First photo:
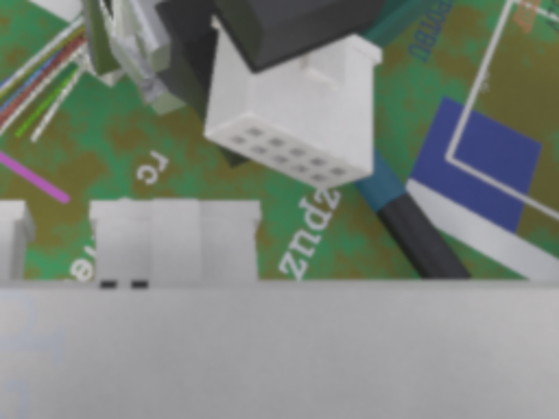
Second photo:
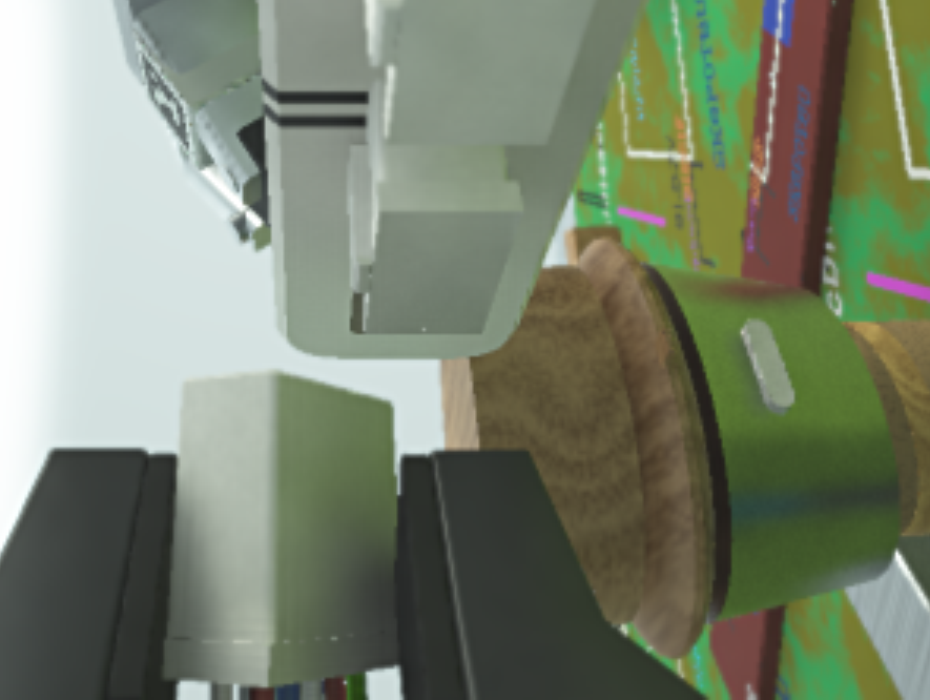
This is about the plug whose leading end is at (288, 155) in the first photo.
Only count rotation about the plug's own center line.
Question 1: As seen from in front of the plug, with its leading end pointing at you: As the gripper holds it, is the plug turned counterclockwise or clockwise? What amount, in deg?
clockwise, 31.5 degrees
